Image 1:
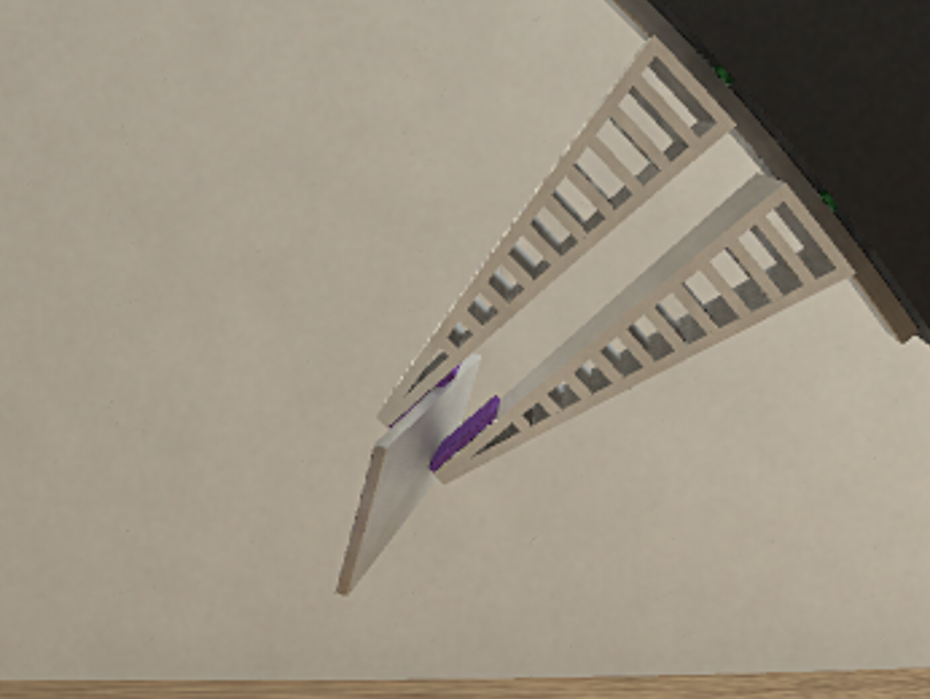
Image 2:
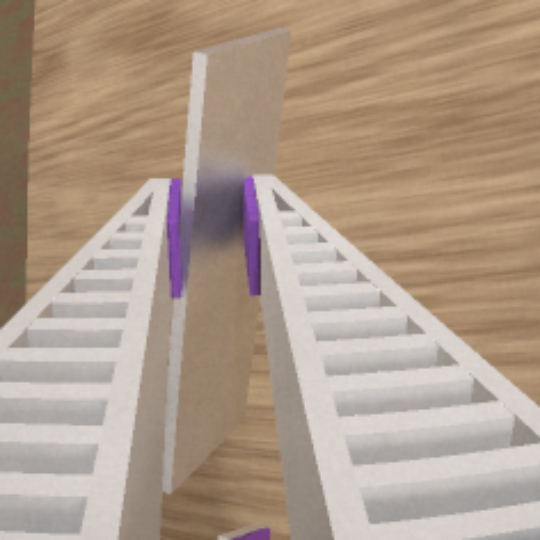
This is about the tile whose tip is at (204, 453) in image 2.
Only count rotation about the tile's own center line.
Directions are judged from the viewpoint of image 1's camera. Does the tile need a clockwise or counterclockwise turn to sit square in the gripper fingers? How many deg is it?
31 degrees clockwise
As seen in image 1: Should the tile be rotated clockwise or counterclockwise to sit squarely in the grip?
clockwise
